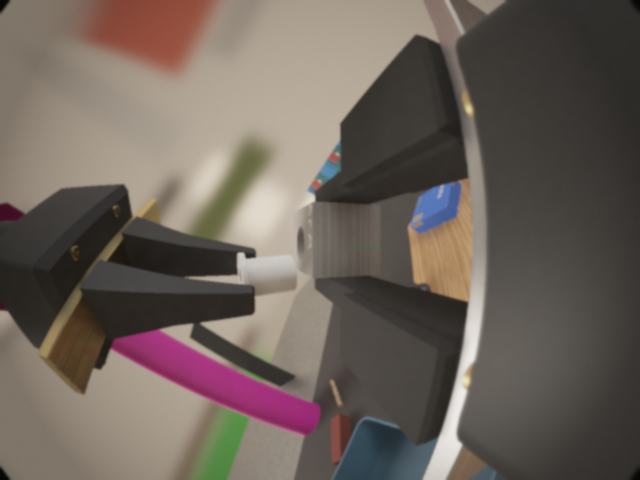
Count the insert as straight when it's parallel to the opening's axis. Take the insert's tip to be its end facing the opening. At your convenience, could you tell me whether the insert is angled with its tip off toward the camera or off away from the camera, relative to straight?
Away

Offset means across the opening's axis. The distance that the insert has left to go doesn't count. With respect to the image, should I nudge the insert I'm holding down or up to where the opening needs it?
up

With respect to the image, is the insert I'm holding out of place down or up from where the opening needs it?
down

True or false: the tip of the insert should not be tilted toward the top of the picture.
True

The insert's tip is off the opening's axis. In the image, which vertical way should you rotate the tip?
Down

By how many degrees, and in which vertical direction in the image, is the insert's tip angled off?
5° up
